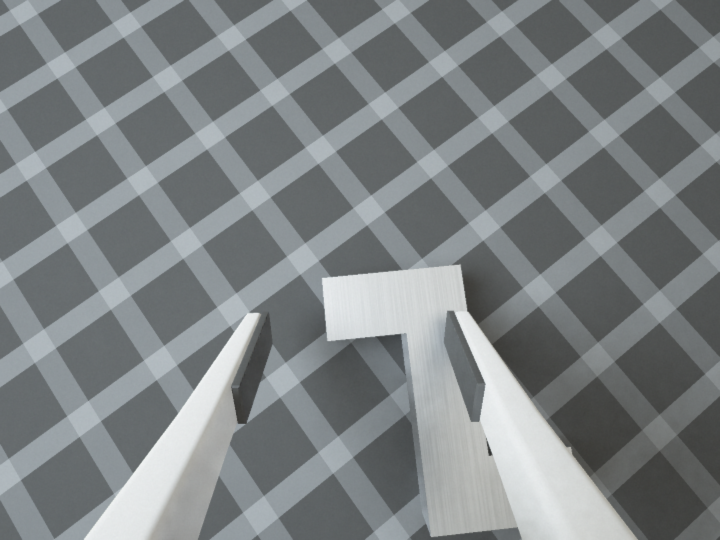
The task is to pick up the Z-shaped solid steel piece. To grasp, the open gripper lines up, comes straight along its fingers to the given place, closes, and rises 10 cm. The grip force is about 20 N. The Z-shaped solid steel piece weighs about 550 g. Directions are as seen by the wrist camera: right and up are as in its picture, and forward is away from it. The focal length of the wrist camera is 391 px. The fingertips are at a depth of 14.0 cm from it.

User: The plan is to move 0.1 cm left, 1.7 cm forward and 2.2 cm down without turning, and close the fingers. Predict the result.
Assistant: A finger hits the Z-shaped solid steel piece on the way in.

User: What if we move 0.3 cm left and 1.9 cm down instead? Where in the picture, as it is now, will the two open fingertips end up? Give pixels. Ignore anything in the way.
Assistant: (263, 382) and (436, 380)

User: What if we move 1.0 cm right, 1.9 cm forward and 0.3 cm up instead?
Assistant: (307, 312) and (460, 311)
